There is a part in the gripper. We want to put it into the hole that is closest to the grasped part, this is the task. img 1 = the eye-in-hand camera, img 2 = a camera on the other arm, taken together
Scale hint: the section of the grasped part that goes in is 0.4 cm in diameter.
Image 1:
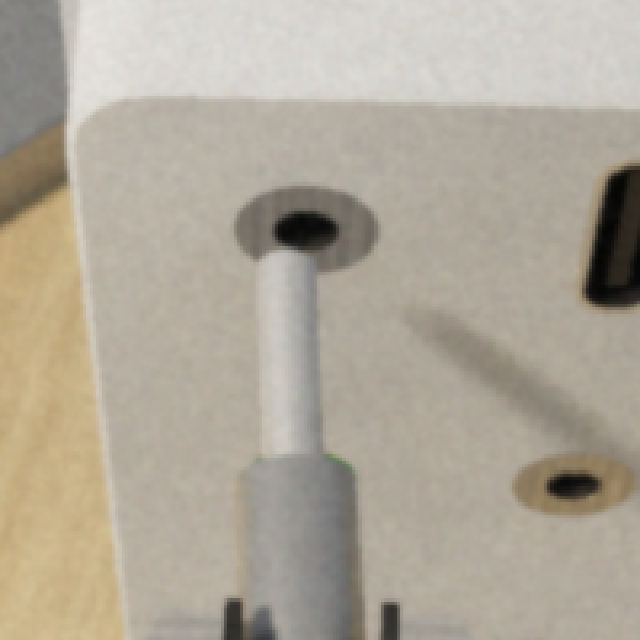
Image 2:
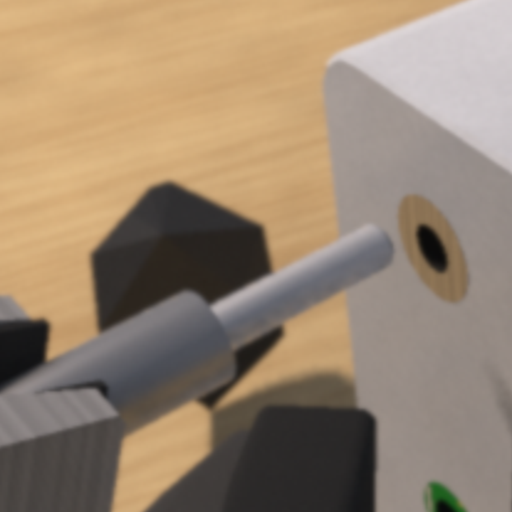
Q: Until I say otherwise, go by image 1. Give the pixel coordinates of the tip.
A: [286, 261]
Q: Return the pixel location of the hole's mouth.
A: [306, 230]
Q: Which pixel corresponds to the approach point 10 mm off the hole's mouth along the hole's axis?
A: [303, 348]
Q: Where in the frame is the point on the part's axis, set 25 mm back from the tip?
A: [299, 581]
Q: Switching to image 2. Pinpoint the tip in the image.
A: [383, 242]
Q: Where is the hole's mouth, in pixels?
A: [432, 248]
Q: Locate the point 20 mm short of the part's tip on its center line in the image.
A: [185, 347]
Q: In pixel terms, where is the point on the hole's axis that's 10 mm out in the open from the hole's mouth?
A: [336, 295]
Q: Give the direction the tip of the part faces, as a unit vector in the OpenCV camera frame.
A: [0.75, -0.39, 0.53]
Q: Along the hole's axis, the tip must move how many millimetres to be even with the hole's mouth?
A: 4 mm
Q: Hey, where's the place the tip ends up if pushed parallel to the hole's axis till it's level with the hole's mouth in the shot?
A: [422, 224]
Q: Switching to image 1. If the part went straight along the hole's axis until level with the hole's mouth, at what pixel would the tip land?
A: [287, 214]
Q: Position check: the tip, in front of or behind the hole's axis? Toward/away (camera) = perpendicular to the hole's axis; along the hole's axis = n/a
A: In front
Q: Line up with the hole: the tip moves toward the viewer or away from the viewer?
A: Away
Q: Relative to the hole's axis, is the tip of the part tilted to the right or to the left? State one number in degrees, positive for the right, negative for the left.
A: -3
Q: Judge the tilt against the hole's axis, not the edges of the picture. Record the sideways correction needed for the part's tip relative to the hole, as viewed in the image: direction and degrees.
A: Right, 3°
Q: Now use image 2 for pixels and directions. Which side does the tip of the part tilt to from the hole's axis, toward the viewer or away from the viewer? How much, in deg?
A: Away, 3 deg
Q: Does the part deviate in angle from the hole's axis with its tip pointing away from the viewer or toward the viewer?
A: Away
